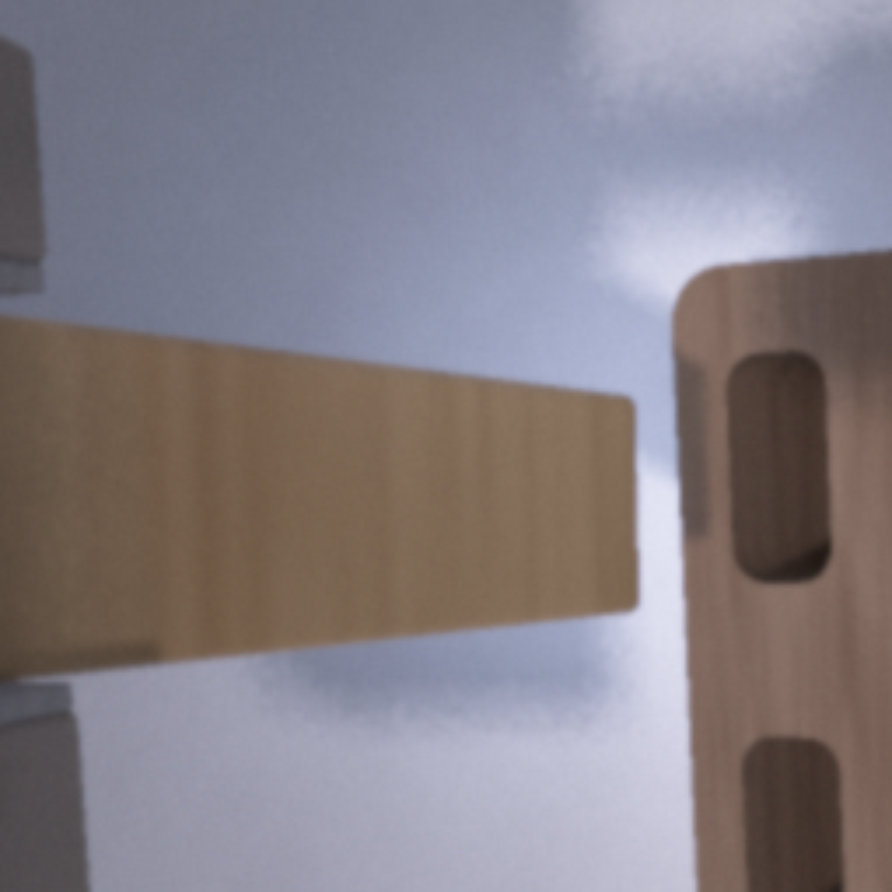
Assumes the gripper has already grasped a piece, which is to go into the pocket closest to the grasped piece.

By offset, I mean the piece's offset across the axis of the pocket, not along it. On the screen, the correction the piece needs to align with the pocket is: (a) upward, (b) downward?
(a) upward
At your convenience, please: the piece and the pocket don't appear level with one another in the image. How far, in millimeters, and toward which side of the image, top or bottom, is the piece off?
Toward the bottom, 2.4 mm
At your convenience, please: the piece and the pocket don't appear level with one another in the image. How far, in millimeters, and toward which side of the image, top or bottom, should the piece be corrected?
Toward the top, 2.4 mm
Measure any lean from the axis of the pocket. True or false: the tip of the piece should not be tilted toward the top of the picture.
False
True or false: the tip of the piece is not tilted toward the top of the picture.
True
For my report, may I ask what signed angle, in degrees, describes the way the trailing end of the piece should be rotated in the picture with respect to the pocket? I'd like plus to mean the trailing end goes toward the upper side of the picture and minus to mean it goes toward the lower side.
-2.4°
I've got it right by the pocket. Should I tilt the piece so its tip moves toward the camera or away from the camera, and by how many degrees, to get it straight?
Tip toward the camera, 2.4°
